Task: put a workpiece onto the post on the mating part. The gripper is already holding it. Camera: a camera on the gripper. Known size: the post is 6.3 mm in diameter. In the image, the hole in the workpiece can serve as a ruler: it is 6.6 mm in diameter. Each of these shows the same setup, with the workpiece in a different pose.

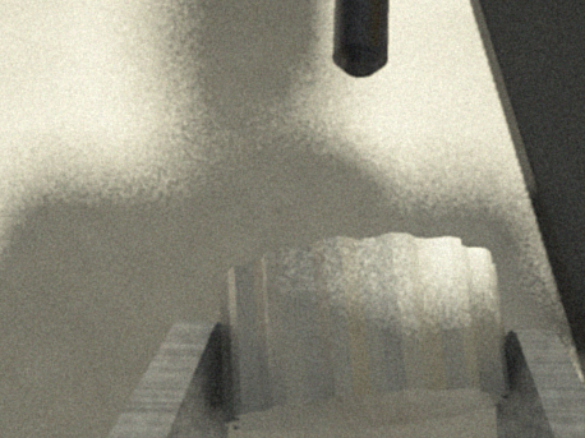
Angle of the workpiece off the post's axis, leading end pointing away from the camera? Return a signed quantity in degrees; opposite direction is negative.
0

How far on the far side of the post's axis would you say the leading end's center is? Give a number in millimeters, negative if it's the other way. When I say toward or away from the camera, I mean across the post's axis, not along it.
+3

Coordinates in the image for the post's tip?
[359, 69]

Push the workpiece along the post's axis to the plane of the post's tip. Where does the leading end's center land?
[362, 84]

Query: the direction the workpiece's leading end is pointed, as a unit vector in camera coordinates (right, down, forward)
[-0.09, -0.95, 0.28]

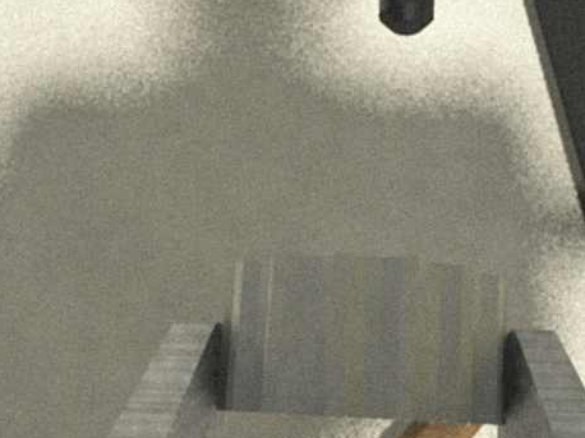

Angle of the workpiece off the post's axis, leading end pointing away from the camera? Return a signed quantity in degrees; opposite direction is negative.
0

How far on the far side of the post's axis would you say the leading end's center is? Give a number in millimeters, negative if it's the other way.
0

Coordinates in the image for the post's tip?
[406, 28]

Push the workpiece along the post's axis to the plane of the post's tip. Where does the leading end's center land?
[373, 27]

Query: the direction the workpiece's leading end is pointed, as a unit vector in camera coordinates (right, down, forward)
[0.05, -0.98, 0.17]

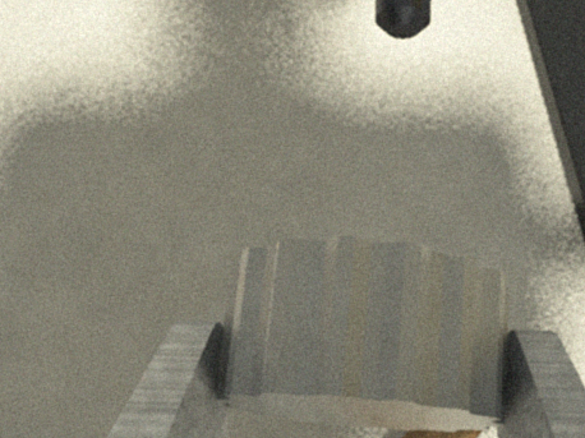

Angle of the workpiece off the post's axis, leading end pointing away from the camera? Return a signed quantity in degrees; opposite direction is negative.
+5

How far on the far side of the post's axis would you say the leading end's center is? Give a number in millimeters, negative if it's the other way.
+2

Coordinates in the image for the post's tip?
[402, 31]

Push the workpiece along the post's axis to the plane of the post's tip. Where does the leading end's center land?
[376, 38]

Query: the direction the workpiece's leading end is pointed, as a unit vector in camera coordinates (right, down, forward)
[0.08, -0.96, 0.26]
